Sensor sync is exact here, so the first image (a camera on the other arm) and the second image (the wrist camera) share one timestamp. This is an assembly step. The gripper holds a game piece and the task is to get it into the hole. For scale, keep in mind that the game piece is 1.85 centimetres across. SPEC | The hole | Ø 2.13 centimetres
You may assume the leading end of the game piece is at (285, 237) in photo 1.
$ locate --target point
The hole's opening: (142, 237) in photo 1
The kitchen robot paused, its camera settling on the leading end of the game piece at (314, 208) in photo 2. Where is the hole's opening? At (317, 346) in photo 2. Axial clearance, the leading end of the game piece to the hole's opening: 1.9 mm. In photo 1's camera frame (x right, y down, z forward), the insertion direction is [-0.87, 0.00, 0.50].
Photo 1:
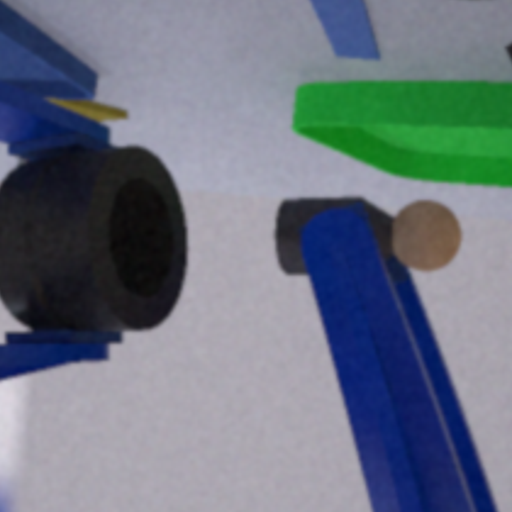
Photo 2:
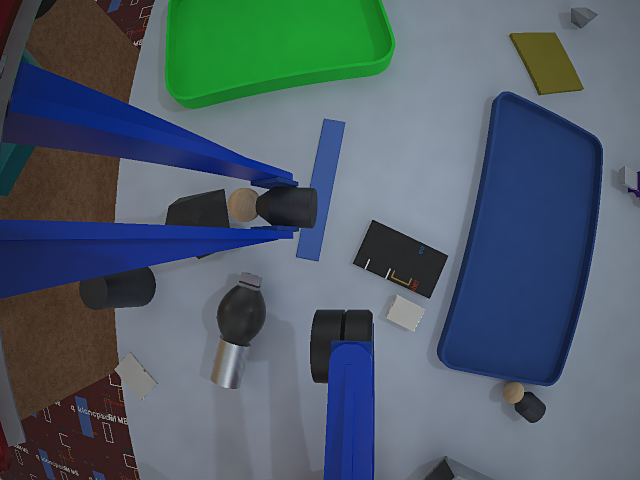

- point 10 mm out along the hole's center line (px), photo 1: (192, 234)
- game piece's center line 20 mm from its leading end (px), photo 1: (367, 236)
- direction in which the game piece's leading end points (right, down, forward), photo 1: [-0.91, -0.03, 0.42]
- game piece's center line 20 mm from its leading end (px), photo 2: (272, 206)
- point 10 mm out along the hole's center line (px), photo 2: (295, 345)
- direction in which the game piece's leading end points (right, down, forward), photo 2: [0.99, 0.08, -0.14]
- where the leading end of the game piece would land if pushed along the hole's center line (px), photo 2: (318, 208)
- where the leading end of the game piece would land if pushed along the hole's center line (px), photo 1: (278, 237)
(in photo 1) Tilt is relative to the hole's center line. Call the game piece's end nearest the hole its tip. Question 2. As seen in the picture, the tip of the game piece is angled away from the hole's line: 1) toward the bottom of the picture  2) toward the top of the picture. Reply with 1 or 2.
2
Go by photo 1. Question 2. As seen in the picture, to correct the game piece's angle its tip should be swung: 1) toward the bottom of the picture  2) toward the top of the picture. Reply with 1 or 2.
1
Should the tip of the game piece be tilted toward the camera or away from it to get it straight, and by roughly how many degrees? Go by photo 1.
Away from the camera, 5°
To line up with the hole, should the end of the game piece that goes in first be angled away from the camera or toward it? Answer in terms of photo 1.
away
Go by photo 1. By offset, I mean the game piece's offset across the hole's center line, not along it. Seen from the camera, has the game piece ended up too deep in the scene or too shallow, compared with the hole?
Too deep
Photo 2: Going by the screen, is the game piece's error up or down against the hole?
The error is up on the screen.
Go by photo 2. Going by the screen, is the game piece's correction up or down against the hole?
The correction is down on the screen.
